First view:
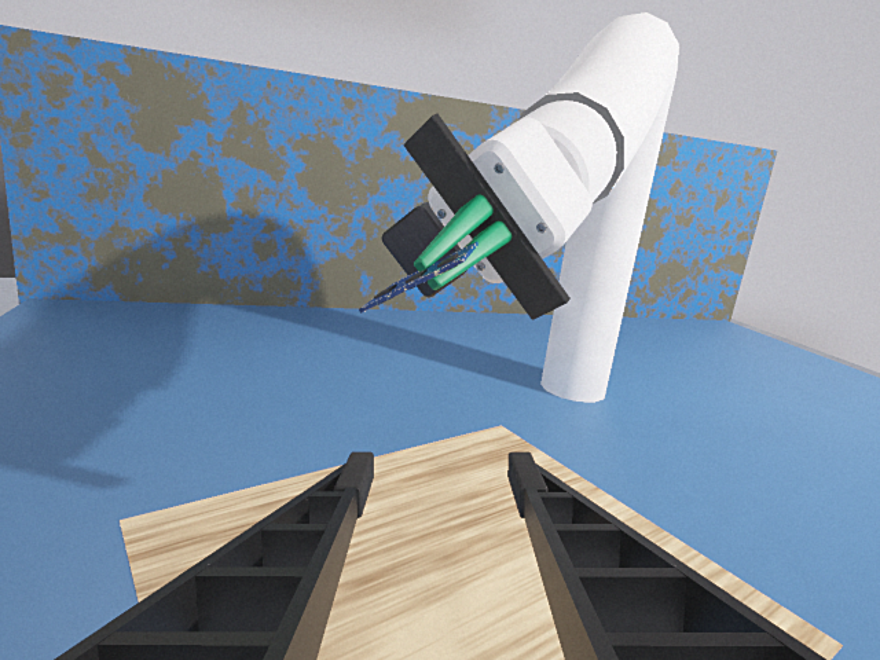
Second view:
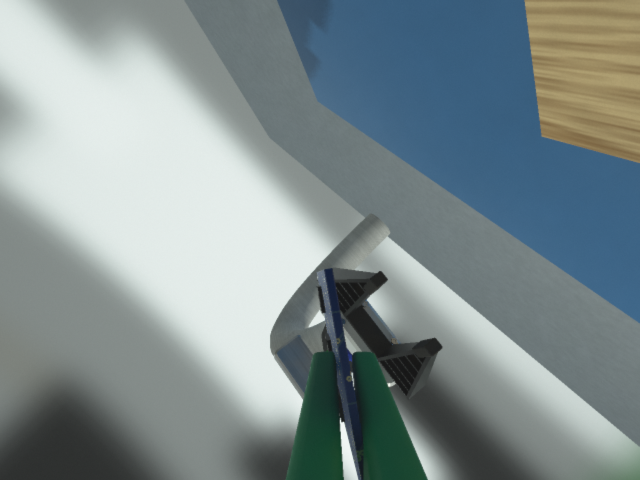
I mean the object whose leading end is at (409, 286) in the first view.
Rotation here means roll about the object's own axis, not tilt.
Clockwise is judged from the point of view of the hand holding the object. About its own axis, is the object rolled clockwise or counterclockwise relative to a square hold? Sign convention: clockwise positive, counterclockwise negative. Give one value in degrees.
-10
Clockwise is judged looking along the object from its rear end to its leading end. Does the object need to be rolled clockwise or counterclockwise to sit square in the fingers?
clockwise
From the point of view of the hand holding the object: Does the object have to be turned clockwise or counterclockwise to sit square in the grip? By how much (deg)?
clockwise, 10°
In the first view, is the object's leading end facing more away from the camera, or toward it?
toward
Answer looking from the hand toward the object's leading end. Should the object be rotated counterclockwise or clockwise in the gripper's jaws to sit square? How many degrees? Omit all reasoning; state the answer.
clockwise, 10°
